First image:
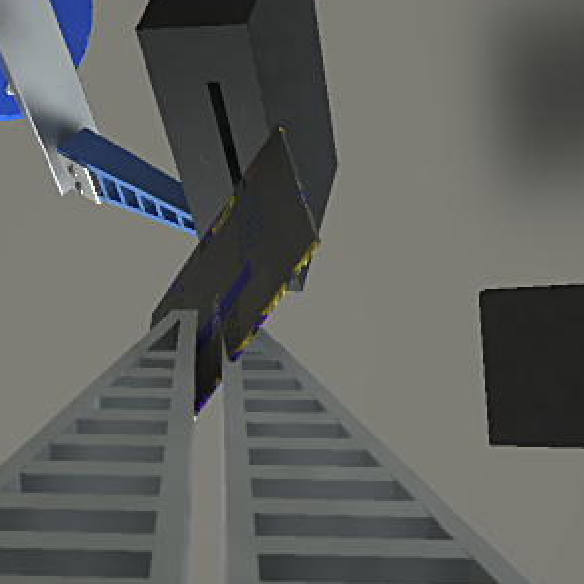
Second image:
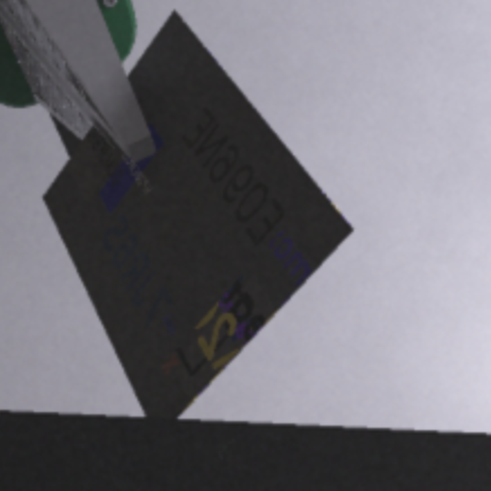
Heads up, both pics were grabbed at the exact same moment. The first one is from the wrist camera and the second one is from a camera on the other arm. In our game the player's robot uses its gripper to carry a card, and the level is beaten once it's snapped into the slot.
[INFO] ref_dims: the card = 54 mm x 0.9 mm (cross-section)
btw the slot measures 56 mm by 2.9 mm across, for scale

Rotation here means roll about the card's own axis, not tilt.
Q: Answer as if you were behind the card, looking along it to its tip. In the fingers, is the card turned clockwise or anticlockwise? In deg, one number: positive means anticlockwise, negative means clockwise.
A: -32
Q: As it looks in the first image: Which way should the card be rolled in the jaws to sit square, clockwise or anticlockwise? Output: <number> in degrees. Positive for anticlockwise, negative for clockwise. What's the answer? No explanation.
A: 32
